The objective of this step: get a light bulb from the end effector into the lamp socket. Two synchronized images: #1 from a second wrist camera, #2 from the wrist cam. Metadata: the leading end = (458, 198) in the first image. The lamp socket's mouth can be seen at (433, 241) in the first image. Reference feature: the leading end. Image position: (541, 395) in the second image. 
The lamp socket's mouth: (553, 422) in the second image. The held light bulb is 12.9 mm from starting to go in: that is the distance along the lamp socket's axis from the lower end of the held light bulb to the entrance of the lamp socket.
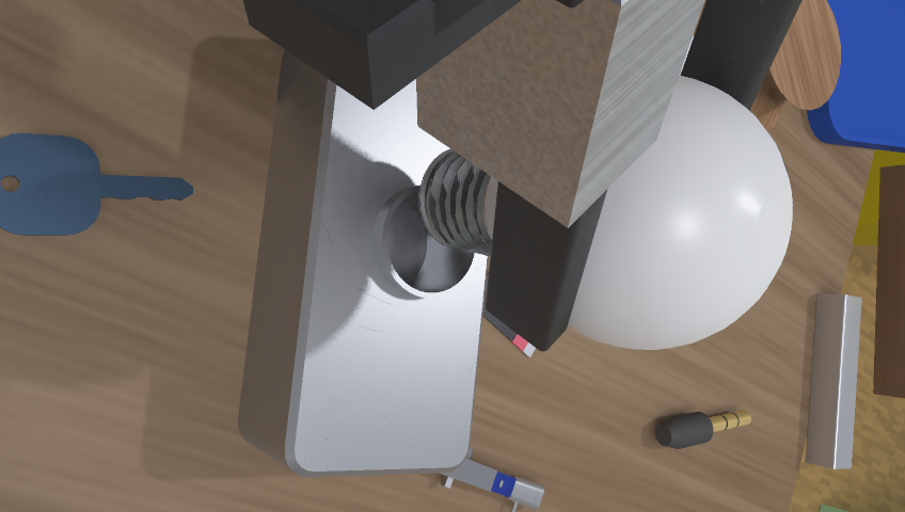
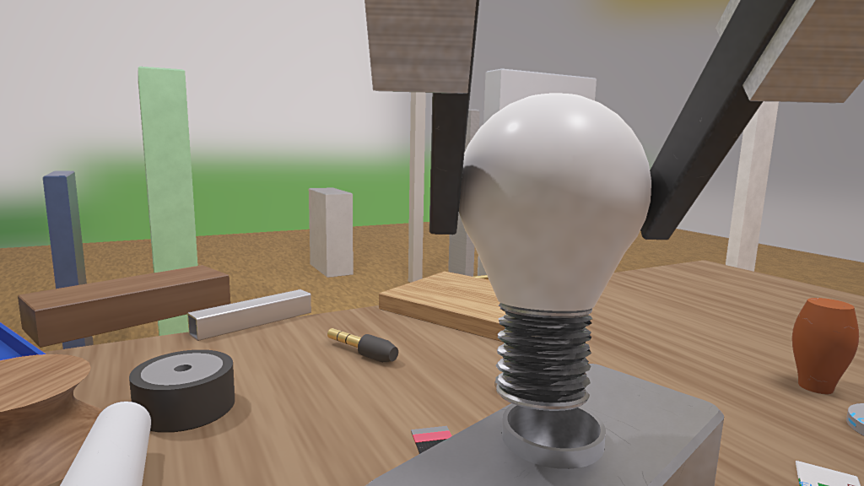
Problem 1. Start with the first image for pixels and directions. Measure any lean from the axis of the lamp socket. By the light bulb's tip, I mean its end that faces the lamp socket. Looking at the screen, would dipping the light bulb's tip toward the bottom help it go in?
Yes
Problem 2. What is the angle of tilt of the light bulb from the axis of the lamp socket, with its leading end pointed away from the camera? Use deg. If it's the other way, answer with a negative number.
-4
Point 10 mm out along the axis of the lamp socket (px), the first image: (453, 240)
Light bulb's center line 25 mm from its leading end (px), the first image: (527, 203)
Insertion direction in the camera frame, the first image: [-0.54, 0.01, 0.84]
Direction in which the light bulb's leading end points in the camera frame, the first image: [-0.60, -0.11, 0.79]
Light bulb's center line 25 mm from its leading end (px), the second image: (545, 306)
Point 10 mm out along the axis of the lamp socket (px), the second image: (555, 391)
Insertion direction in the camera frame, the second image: [-0.02, 0.98, 0.19]
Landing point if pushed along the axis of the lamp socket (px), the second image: (538, 437)
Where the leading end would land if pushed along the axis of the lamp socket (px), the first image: (431, 201)
